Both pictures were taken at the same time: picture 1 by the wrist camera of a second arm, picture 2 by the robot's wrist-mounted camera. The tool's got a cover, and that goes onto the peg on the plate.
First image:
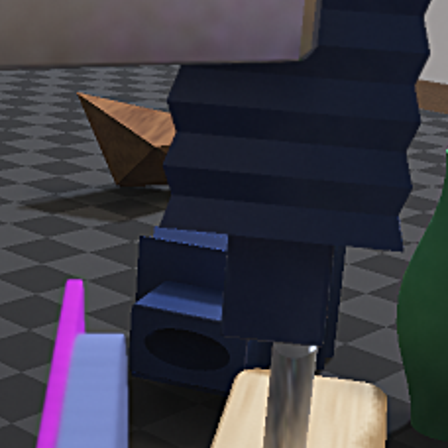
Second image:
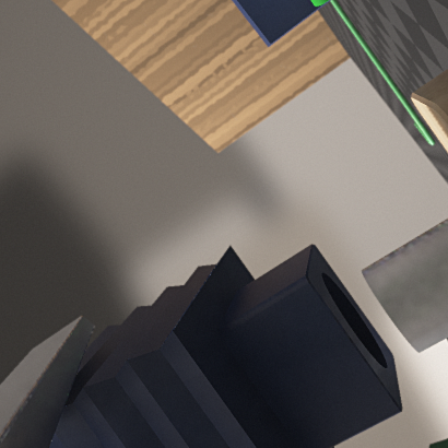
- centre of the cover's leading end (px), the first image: [276, 313]
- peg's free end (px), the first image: [296, 338]
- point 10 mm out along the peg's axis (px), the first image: [301, 286]
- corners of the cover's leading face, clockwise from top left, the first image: [235, 282], [326, 292], [323, 348], [219, 336]
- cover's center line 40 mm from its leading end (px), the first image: [298, 89]
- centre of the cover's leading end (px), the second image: [354, 319]
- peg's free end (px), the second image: [390, 311]
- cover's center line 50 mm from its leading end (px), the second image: [158, 432]
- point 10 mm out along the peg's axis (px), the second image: [348, 335]
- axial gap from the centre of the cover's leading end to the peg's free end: 5.8 mm
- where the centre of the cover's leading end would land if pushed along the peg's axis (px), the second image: [380, 304]
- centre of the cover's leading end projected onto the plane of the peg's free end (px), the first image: [273, 343]
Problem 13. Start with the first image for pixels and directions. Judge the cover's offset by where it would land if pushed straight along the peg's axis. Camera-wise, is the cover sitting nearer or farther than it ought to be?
nearer
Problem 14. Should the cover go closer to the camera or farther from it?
Farther
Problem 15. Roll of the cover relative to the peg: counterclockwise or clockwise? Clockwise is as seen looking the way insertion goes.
counterclockwise
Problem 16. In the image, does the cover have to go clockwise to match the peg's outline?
Yes.
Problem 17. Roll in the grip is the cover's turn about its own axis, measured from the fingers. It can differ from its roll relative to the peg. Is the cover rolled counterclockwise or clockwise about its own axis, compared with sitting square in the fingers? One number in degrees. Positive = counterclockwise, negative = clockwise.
16
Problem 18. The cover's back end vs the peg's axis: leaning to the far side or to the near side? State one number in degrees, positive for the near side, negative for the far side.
0
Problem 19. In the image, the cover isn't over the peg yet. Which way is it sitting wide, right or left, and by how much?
Left, 4.0 mm
